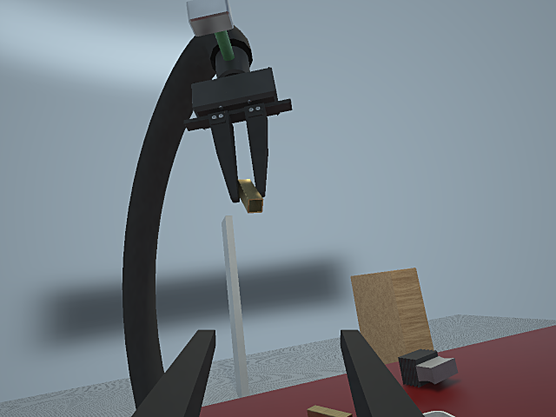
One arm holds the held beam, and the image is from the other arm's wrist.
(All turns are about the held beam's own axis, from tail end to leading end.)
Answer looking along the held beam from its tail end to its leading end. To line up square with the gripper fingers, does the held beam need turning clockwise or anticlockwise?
clockwise

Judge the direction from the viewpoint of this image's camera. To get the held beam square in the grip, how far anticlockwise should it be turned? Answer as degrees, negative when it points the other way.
16
